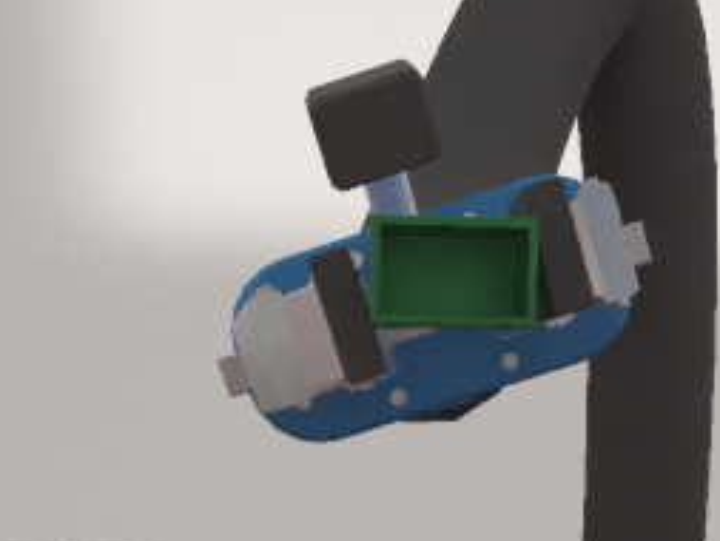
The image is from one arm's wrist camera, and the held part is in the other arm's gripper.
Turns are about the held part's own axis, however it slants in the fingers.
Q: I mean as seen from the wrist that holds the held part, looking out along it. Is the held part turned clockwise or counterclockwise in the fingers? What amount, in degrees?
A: counterclockwise, 18°
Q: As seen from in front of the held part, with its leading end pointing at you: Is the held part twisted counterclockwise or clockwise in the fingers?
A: clockwise
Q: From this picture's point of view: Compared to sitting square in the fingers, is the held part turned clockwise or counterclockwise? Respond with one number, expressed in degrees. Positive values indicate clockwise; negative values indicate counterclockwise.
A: 18
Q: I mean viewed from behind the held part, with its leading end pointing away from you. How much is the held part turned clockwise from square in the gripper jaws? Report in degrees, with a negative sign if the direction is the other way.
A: -18
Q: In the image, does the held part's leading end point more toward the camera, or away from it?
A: toward
